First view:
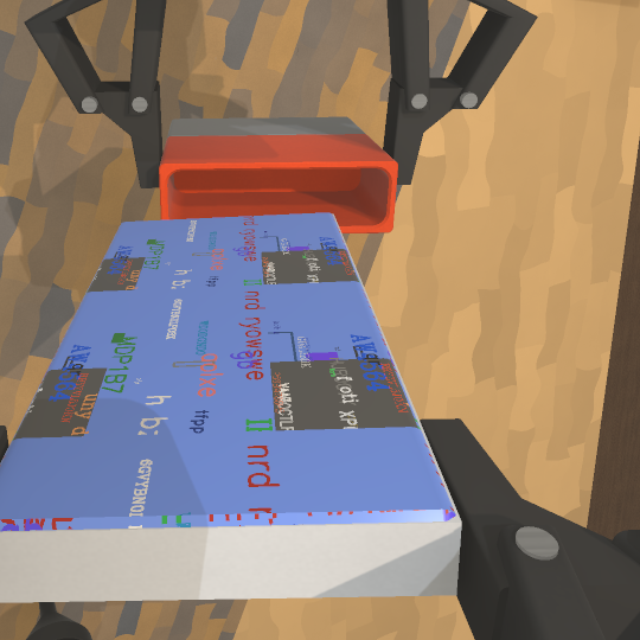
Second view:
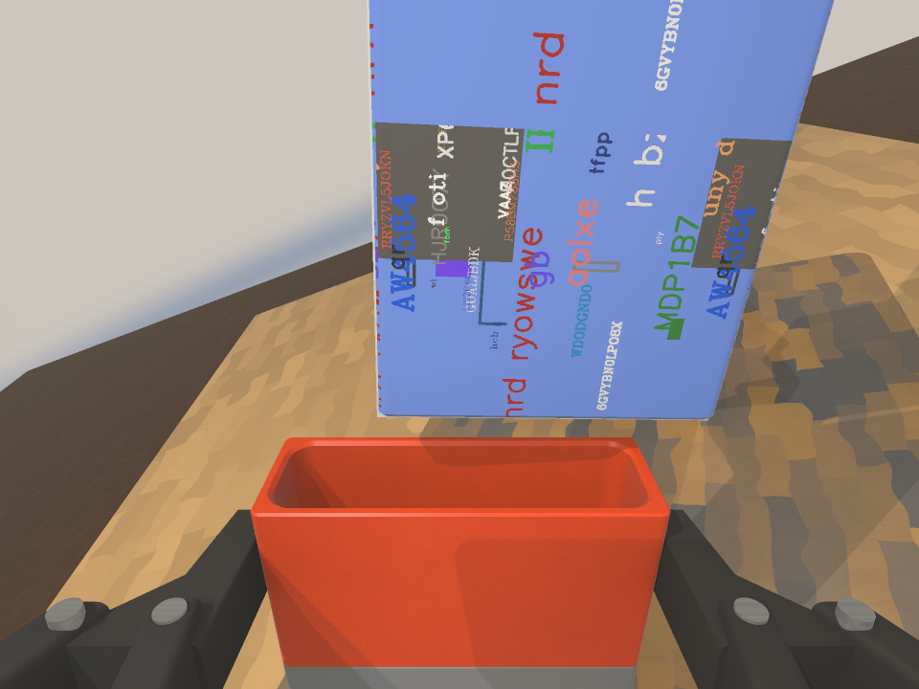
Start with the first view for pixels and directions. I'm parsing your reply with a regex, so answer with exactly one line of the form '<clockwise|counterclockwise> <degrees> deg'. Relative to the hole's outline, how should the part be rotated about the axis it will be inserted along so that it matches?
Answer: clockwise 3 deg
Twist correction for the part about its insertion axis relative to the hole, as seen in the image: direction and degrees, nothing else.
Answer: clockwise 3°
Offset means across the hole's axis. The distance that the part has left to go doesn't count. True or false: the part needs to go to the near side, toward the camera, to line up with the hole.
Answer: True
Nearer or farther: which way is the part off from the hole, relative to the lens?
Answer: Farther
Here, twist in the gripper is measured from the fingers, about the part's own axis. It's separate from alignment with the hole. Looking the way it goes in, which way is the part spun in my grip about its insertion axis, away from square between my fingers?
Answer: Counterclockwise
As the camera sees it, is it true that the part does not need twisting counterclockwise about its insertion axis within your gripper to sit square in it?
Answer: Yes
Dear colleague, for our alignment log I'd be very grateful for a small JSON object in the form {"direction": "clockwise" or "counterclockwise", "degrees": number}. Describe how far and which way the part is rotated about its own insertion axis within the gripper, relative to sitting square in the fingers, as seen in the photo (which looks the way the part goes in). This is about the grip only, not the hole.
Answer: {"direction": "counterclockwise", "degrees": 3}
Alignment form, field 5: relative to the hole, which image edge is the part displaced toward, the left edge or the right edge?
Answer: Left edge
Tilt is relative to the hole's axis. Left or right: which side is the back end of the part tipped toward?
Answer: Left
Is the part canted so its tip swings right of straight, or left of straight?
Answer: Right
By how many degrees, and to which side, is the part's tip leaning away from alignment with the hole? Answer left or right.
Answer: 2 degrees, right
